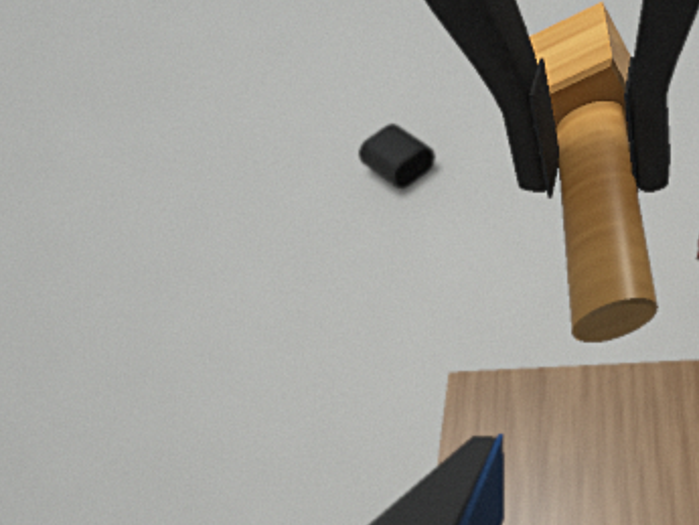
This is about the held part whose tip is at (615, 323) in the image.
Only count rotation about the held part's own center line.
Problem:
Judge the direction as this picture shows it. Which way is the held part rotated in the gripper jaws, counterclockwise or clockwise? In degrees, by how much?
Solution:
20.6° counterclockwise

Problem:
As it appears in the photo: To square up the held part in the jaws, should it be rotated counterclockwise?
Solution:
no

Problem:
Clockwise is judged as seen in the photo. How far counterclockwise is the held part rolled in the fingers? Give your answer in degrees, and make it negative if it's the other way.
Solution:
20.6

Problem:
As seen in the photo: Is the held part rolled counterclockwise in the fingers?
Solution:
yes
